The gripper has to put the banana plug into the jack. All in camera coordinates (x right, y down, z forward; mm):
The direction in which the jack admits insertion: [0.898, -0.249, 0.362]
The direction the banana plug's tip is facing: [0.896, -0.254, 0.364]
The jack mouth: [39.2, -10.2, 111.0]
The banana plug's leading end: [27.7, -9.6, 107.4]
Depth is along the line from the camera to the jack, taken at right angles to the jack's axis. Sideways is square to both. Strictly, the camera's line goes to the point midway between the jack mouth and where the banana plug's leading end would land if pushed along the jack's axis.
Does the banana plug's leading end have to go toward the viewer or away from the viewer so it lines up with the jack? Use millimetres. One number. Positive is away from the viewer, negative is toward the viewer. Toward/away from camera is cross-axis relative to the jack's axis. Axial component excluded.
-1
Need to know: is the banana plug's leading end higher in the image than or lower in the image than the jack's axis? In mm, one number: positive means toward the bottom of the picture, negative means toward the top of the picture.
-3
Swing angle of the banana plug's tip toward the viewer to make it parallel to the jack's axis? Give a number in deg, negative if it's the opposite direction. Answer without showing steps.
0.1
